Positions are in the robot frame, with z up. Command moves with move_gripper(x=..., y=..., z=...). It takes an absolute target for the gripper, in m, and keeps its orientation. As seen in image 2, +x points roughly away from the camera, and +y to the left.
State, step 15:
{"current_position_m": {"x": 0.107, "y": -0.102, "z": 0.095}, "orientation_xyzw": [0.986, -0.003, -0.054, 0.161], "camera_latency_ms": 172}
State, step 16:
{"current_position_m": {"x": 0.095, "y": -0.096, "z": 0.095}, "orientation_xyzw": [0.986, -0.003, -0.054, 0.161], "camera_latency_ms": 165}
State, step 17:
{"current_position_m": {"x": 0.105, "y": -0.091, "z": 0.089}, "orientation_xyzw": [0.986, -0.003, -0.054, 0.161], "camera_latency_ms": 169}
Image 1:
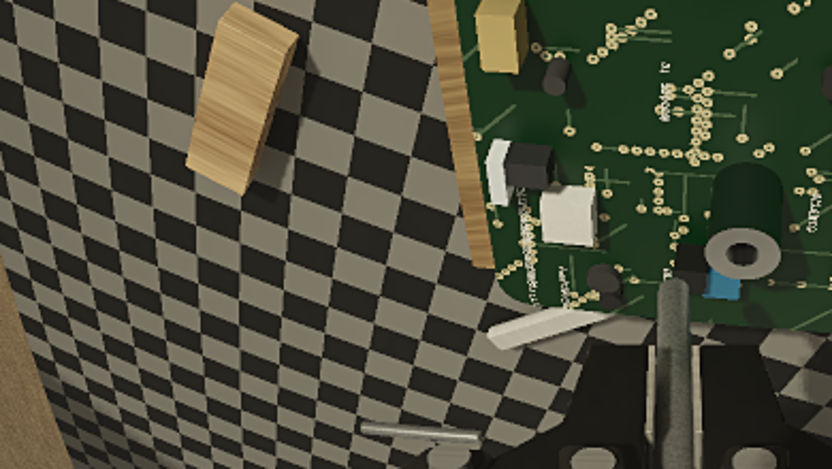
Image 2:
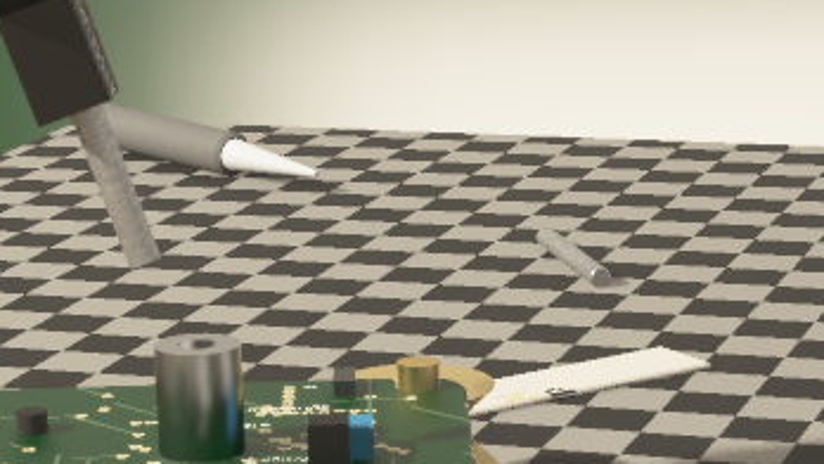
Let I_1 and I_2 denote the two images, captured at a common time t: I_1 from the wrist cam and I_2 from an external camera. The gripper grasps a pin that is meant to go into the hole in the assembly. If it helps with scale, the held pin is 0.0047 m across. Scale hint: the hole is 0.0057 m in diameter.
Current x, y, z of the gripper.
{"x": 0.105, "y": -0.091, "z": 0.089}
